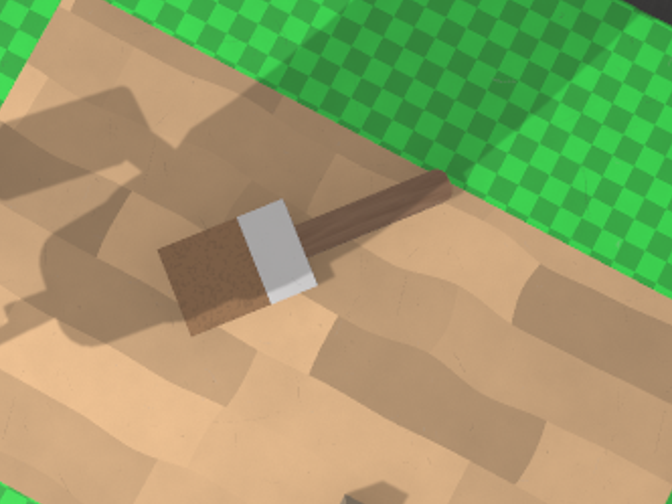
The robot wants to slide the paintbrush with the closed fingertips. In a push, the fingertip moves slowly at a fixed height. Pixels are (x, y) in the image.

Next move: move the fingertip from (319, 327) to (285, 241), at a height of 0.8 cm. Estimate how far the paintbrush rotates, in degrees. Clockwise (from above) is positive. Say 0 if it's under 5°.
0
